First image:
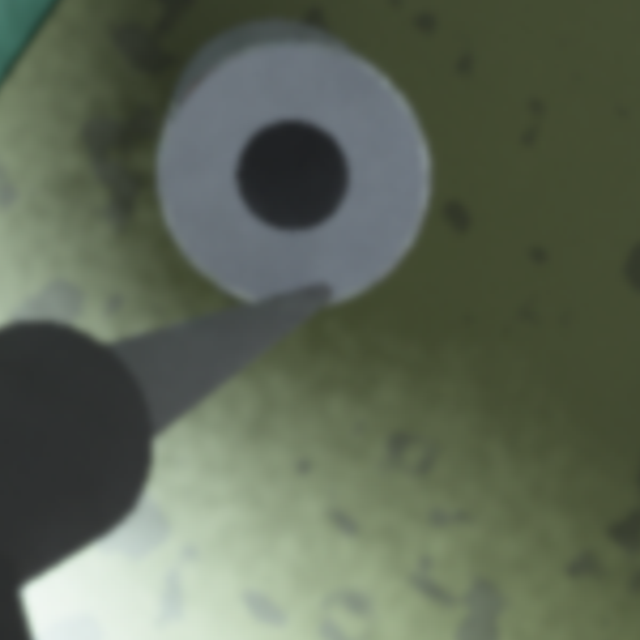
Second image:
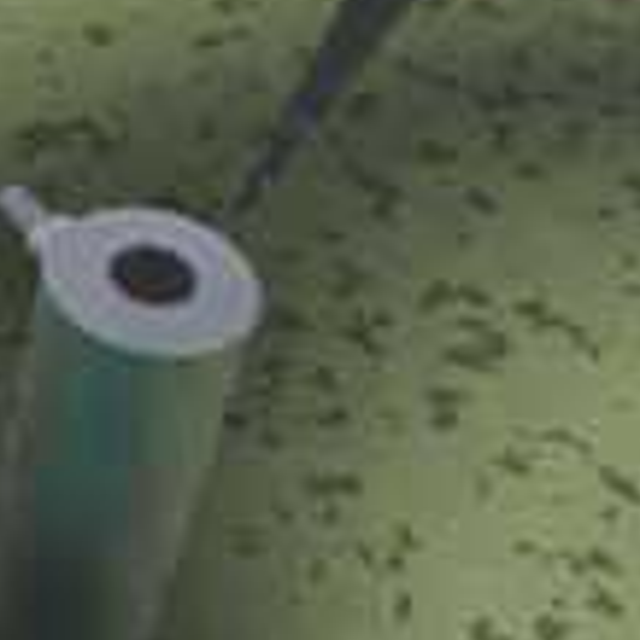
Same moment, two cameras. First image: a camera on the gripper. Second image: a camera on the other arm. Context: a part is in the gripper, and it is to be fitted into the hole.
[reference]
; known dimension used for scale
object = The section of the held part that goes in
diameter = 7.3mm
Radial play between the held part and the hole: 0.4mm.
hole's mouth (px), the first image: [292, 175]
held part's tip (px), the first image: [322, 292]
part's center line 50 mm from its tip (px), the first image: [78, 417]
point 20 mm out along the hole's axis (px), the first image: [300, 200]
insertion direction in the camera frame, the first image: [0.16, 0.01, 0.99]
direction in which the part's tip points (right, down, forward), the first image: [0.44, -0.02, 0.90]
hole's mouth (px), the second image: [152, 275]
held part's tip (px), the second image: [237, 212]
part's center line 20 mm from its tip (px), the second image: [330, 71]
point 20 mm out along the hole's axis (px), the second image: [202, 87]
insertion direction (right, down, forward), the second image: [-0.12, 0.73, 0.68]
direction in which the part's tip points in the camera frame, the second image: [-0.23, 0.50, 0.84]
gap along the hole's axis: 0.0046 m
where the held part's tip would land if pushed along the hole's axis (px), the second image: [225, 251]
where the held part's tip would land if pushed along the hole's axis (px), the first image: [320, 285]
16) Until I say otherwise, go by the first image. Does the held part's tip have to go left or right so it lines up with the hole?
left
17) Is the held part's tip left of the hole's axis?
no
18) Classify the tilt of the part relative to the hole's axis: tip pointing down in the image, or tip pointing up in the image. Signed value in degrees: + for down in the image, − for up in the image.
-1
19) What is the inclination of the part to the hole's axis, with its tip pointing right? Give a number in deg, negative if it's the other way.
17
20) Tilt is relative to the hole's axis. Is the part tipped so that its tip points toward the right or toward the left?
Its tip points toward the right.
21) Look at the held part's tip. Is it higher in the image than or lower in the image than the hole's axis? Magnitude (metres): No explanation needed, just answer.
lower, 0.0078 m
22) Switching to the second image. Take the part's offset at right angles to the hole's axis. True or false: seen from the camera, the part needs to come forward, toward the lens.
True
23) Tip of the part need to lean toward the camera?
Yes
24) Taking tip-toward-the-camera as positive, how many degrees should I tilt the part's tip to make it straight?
14 degrees
